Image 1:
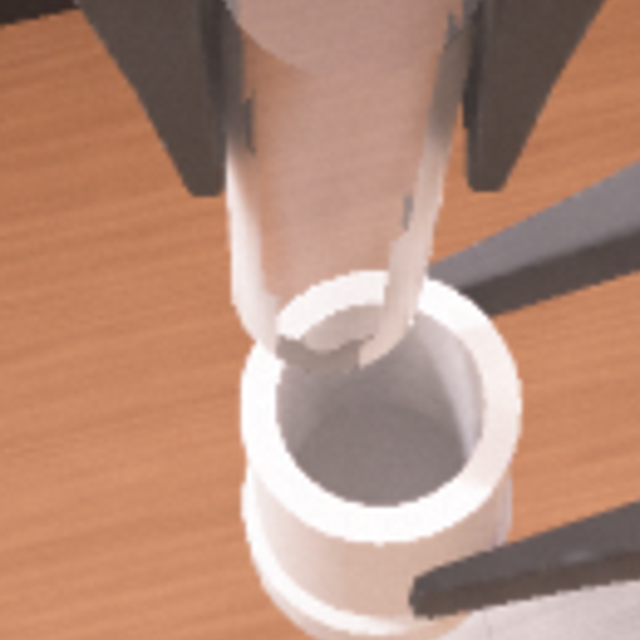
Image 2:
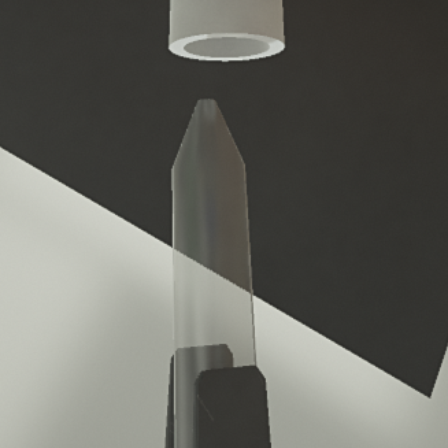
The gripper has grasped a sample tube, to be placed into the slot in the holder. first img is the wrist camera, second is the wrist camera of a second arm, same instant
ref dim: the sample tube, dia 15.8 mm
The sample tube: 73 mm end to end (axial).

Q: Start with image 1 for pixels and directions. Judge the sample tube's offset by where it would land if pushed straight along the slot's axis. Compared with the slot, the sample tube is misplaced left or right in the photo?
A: Left
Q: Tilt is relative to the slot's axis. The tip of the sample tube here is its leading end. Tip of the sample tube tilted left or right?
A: Left
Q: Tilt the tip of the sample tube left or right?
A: Right
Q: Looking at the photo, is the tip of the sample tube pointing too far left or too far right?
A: It's pointing too far left.
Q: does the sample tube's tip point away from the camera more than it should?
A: yes
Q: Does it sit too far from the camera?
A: Yes.
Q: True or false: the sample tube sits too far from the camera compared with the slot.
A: True
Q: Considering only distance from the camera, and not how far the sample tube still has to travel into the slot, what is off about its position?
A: It is too far from the camera
